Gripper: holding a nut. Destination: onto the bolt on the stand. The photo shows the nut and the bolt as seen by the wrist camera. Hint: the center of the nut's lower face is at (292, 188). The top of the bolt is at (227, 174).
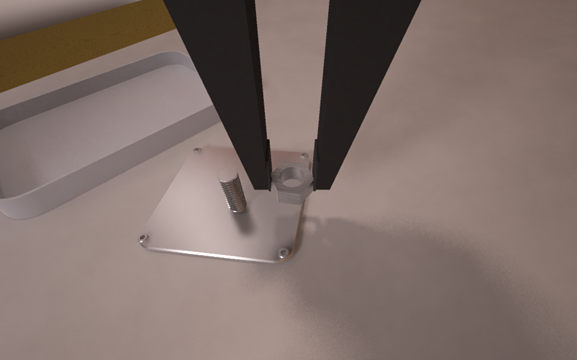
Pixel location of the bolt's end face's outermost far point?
(226, 167)
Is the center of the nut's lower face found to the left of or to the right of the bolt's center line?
Right
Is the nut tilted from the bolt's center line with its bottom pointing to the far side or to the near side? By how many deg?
Far side, 9°
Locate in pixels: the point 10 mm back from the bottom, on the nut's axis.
(292, 177)
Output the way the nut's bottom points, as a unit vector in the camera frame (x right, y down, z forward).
[0.00, 0.61, 0.80]
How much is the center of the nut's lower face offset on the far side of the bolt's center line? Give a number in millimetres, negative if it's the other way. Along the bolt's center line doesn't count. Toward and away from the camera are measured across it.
-24.0
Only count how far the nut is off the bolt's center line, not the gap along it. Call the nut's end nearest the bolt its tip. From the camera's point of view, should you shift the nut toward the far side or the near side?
The far side
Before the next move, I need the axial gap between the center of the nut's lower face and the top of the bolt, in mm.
1.9 mm
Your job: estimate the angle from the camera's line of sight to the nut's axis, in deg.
35°
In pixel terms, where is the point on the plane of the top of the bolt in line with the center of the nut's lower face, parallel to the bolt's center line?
(292, 190)
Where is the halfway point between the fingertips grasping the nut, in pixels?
(292, 180)
